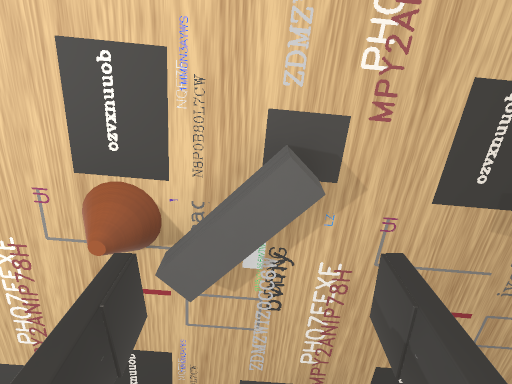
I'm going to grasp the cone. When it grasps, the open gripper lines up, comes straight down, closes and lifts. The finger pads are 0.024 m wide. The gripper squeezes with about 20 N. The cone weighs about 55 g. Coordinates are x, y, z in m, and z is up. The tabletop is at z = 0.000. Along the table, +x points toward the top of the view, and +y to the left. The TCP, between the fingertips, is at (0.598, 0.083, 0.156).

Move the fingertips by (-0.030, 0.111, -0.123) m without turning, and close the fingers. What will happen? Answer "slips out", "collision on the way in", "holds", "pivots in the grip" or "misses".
misses
